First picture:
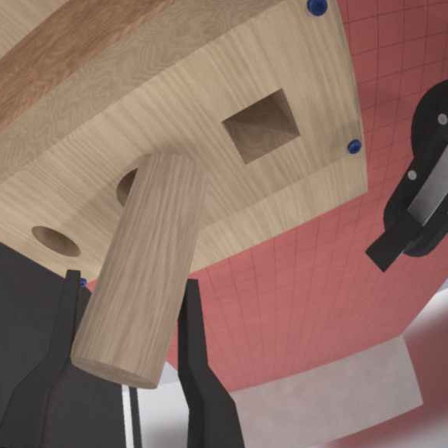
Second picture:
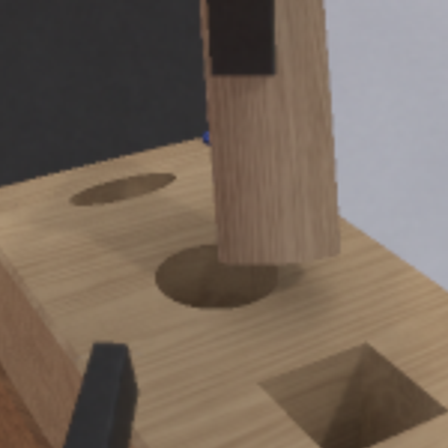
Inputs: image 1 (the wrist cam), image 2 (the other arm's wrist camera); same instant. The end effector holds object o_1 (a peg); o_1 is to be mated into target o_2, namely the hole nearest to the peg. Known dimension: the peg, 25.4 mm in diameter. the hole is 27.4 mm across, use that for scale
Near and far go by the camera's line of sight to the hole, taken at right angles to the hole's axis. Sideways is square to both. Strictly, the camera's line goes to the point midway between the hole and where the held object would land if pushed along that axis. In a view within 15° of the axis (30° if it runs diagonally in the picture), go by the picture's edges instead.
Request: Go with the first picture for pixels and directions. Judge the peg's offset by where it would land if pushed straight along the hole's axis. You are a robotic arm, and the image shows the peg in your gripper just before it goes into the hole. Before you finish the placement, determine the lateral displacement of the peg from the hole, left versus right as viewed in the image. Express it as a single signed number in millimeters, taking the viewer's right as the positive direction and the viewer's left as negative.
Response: +8.8 mm
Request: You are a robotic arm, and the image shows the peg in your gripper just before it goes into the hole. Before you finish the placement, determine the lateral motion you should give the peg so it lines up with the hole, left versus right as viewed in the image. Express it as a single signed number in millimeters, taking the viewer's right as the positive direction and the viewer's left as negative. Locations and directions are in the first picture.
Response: -8.8 mm
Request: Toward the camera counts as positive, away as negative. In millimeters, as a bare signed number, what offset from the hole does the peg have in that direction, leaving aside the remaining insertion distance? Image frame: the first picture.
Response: 11.8
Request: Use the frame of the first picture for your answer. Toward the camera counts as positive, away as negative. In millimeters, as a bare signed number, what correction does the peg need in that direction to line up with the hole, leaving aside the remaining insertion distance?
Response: -11.8
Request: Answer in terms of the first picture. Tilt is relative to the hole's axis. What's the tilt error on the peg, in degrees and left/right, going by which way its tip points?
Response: 24° right
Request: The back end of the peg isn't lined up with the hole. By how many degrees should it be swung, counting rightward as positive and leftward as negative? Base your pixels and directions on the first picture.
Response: +24°
